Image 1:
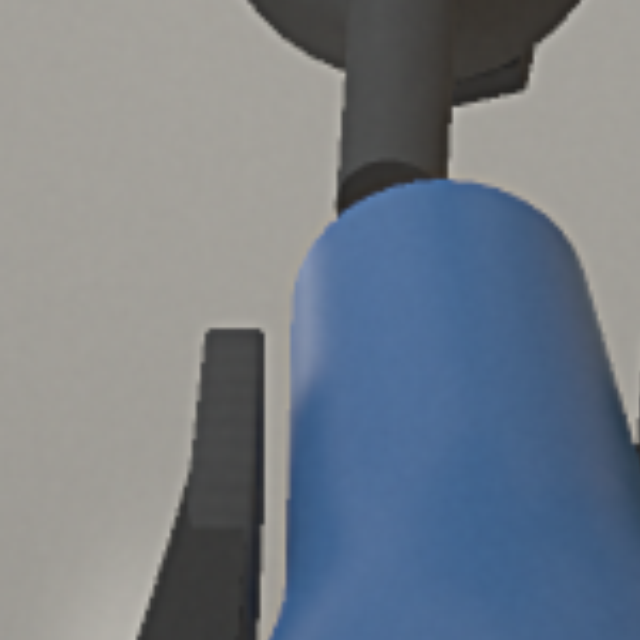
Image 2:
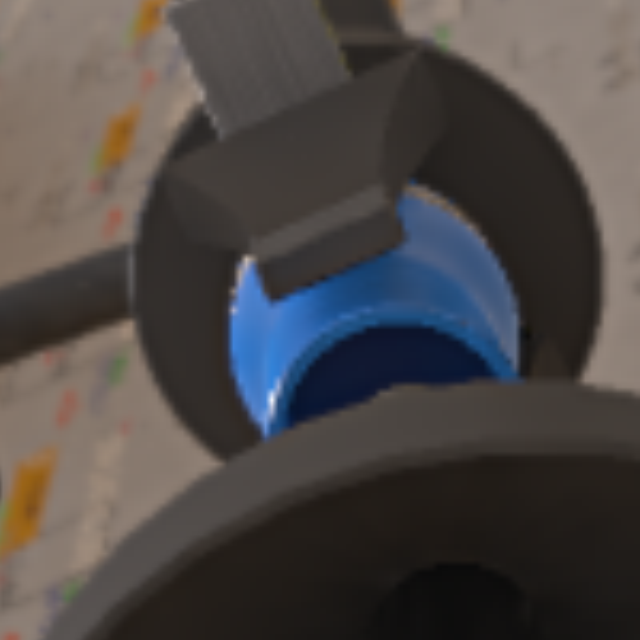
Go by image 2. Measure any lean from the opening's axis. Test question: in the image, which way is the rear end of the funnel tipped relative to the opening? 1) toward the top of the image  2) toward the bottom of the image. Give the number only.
2
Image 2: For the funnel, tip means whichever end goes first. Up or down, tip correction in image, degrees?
Down 5°
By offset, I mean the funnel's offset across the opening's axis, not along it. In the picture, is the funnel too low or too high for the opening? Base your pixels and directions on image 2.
It's too high in the picture.
